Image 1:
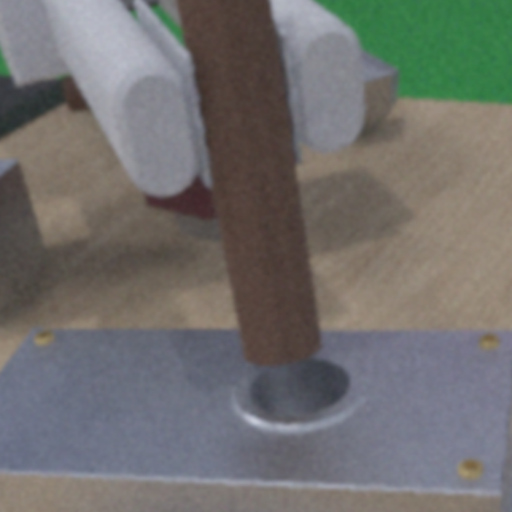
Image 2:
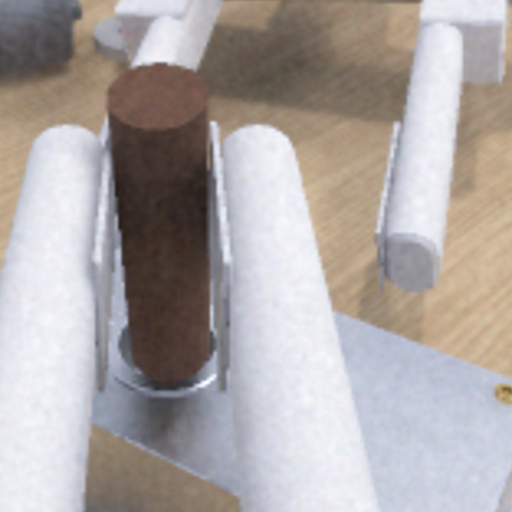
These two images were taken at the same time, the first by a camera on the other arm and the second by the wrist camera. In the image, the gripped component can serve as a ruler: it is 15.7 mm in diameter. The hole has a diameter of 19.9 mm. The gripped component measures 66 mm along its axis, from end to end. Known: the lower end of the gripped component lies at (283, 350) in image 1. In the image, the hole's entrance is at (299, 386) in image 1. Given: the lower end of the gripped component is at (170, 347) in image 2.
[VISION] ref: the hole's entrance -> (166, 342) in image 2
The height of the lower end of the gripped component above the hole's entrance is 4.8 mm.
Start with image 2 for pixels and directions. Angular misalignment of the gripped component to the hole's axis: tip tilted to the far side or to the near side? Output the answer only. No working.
Far side
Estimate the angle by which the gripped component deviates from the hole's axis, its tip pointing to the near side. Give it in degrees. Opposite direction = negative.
-11
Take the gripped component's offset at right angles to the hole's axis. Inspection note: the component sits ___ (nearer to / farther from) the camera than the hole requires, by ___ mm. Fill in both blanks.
Nearer to, 6.3 mm
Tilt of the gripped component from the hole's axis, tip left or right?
Right
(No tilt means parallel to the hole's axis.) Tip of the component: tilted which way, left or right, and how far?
2° to the right
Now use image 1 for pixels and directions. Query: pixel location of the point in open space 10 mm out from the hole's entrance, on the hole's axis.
(293, 341)
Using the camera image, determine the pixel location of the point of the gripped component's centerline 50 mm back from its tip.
(236, 76)
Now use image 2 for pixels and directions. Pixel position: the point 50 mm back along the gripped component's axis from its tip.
(160, 167)
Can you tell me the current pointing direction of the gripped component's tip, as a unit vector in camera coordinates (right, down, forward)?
[0.03, 0.77, 0.64]
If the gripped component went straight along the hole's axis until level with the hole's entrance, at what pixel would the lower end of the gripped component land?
(170, 365)
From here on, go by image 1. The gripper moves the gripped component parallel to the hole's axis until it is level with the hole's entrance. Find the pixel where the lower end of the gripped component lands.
(286, 371)
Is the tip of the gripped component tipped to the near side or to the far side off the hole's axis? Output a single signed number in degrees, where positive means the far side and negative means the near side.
-11
